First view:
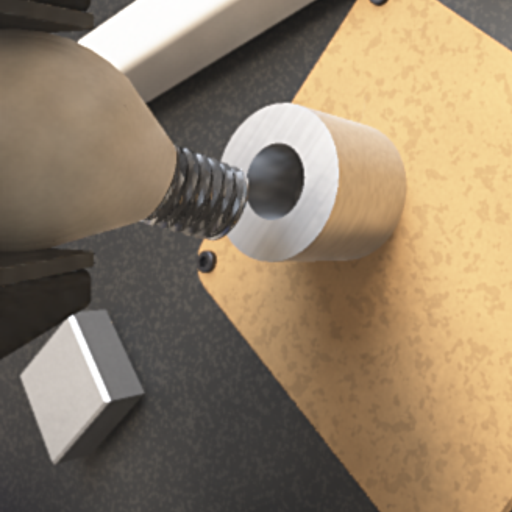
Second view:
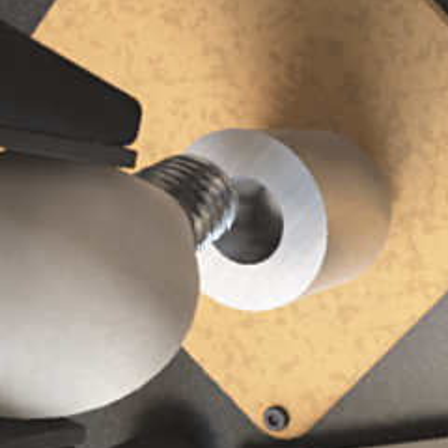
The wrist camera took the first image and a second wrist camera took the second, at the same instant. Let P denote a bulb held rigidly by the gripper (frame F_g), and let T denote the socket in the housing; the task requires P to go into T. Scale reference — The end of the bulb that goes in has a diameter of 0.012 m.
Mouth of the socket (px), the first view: [274, 181]
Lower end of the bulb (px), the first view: [225, 204]
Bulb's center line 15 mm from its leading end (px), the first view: [128, 173]
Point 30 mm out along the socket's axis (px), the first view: [99, 157]
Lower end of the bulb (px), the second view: [196, 195]
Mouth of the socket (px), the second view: [243, 221]
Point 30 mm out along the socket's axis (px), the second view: [63, 251]
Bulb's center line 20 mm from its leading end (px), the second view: [98, 253]
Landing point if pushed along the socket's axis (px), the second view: [243, 190]
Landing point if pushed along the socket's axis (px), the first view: [272, 208]

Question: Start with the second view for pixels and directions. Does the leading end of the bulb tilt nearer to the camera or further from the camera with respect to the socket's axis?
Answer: Further

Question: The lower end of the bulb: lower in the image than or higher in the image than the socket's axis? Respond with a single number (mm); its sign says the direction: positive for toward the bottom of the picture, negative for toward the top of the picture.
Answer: -4.5

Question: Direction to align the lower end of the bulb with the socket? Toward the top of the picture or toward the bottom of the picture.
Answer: Down

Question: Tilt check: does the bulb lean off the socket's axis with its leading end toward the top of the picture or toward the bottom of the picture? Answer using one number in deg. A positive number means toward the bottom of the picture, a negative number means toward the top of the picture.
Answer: -15

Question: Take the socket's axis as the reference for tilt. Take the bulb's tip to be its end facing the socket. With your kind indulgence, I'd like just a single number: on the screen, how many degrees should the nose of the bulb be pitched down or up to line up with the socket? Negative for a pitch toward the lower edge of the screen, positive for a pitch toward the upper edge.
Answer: -15°

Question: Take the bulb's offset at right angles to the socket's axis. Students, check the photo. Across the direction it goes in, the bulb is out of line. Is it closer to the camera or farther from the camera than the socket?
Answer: Closer

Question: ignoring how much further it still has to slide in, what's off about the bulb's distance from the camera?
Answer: it's too close

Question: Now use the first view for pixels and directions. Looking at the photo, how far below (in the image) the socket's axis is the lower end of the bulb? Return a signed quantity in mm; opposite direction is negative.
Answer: 4.6

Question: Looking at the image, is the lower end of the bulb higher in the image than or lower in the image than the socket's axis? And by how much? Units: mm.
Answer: 4.6 mm lower
